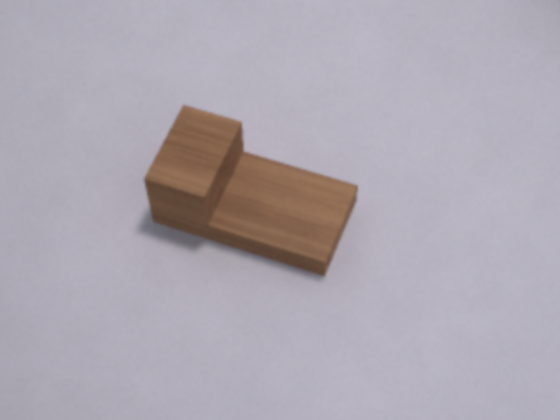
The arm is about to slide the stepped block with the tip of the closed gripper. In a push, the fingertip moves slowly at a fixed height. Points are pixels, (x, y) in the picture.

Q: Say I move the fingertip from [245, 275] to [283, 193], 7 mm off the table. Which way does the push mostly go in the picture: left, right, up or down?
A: up

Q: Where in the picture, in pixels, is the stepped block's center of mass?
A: [232, 189]

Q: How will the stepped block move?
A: It slides, and turns counterclockwise by about 45° (seen from above).
